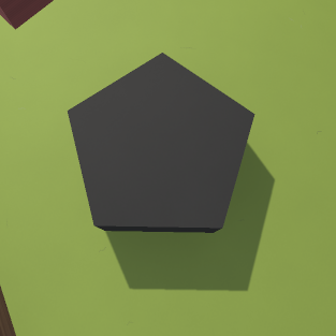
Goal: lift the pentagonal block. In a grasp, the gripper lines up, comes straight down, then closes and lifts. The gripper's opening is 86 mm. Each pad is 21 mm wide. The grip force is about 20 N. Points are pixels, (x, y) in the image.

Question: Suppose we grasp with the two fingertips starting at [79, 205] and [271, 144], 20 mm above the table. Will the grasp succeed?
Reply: Yes
